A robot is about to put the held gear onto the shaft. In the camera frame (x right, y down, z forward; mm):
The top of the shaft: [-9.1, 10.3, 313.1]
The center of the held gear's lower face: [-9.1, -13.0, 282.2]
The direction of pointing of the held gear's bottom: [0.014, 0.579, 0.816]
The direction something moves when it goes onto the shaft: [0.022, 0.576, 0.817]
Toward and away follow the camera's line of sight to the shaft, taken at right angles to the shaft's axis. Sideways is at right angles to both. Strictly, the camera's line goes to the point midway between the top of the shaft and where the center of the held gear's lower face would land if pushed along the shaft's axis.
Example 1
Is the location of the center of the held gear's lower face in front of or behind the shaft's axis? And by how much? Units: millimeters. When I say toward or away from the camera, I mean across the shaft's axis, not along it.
Behind, 1.2 mm
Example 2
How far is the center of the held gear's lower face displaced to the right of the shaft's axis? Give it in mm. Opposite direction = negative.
+0.9
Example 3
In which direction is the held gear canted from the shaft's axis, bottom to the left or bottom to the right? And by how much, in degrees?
0°
